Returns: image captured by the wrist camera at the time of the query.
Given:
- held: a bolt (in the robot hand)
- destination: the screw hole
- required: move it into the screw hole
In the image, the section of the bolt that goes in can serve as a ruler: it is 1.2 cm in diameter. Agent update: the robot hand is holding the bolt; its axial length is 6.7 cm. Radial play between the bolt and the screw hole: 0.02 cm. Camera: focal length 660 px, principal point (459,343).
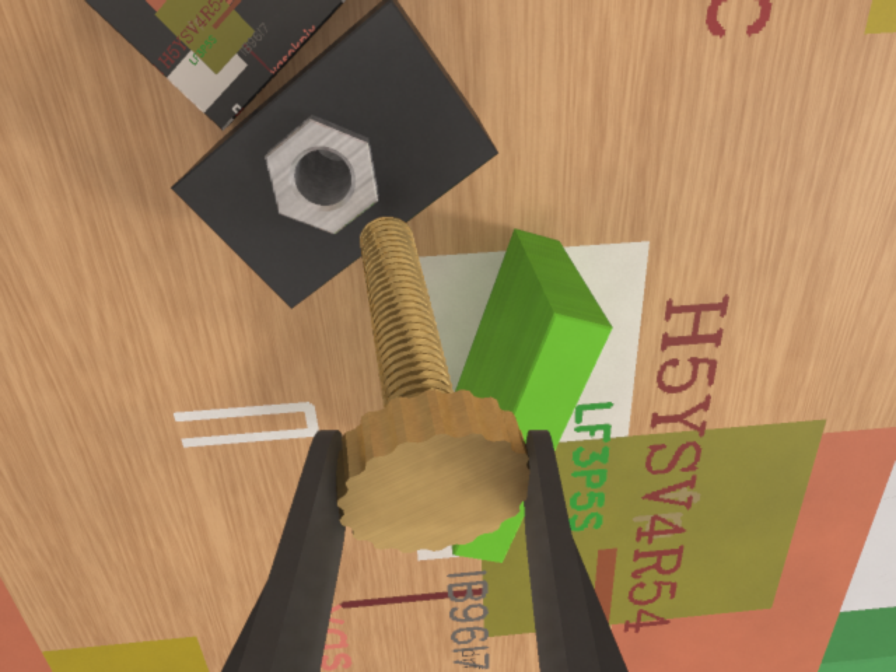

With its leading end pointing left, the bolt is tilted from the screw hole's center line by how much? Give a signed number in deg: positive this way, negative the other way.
9
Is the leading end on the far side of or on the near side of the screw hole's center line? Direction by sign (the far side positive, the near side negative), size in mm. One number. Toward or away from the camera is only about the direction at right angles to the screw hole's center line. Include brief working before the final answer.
Leading end at (386,238), screw hole at (322,179)
Gap along the axis ≈ 8.1 mm
Pushed straight in, it lands at (386,226)
Its miss has a component of 33.3 px to the far side
Scale that way ≈ 4.34 px/mm
Offset = 33.3 / 4.34 = 7.7 mm
Answer: 7.7
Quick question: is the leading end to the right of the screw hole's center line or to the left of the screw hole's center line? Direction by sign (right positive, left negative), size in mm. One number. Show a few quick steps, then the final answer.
Leading end at (386,238), screw hole at (322,179)
Gap along the axis ≈ 8.1 mm
Pushed straight in, it lands at (386,226)
Its miss has a component of 70.9 px right
Scale that way ≈ 4.57 px/mm
Offset = 70.9 / 4.57 = 15.5 mm
Answer: 15.5
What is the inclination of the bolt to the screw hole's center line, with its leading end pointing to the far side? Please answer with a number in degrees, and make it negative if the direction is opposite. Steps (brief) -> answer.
Leading end at (386,238)
50 mm back along its center line: (420,409)
If it were straight, that would be at (383,355)
The difference has a component of 53.6 px to the far side
At about 5.41 px/mm, that's 53.6 / 5.41 = 9.9 mm
Its back end leans asin(9.9 / 50) = 11° that way, so its leading end points to the near side
Answer: -11
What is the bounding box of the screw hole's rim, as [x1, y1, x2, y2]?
[293, 150, 351, 207]
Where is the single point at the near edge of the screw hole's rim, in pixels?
(326,151)
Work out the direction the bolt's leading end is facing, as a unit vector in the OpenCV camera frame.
[-0.19, -0.67, 0.72]
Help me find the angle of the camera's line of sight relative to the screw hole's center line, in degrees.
17
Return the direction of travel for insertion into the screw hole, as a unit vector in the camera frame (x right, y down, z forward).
[-0.09, -0.49, 0.87]
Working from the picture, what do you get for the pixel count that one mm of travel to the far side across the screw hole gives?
4.5
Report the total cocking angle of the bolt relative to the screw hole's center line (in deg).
15
